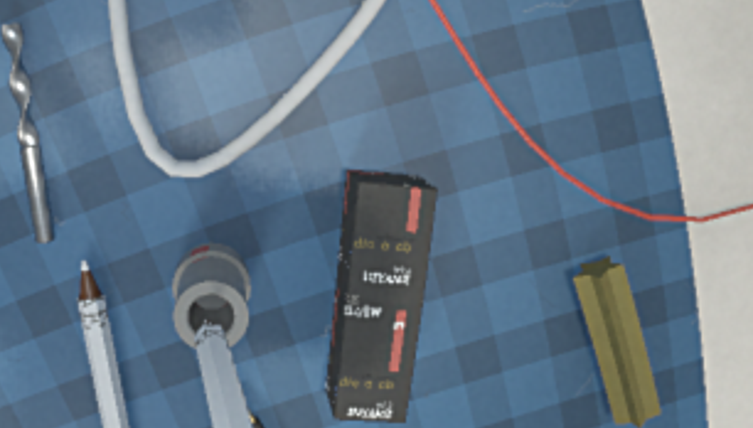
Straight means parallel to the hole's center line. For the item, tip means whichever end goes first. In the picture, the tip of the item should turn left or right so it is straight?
right
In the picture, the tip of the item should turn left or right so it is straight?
right
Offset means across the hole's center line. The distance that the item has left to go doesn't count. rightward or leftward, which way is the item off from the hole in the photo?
leftward
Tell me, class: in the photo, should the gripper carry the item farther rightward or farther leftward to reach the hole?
It should carry it farther rightward.
